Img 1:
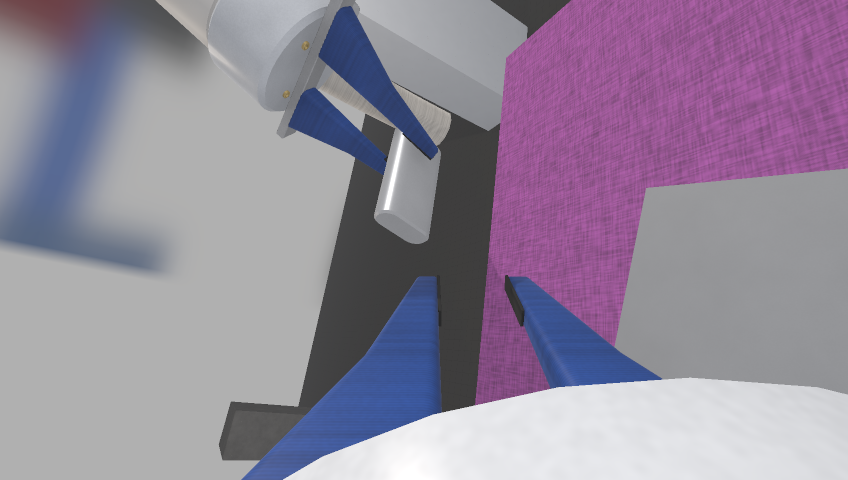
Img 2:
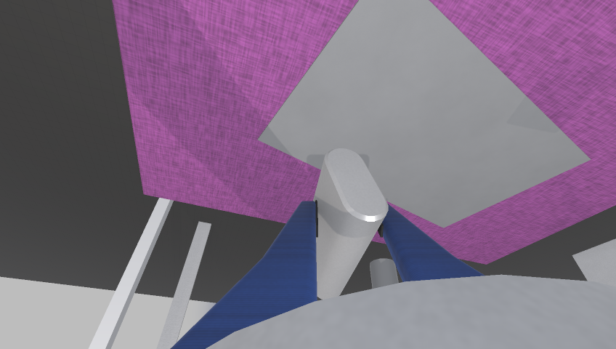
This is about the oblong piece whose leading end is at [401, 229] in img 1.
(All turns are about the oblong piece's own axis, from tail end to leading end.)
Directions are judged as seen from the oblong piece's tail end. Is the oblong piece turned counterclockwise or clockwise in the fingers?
counterclockwise

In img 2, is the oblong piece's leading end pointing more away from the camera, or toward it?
away

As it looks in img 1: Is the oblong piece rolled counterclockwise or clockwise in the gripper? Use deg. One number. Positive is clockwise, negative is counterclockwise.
16
